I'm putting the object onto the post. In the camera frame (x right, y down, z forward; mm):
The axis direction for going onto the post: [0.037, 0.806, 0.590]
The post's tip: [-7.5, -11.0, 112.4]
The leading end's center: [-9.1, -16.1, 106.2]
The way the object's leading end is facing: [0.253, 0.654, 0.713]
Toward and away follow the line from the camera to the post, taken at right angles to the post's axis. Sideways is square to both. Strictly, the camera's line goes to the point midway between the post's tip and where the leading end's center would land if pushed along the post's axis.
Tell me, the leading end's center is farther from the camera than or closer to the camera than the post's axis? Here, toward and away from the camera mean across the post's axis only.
closer
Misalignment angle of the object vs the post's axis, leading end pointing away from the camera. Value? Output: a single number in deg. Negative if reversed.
10
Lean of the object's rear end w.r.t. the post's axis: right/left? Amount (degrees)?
left, 14 degrees
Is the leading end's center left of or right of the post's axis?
left
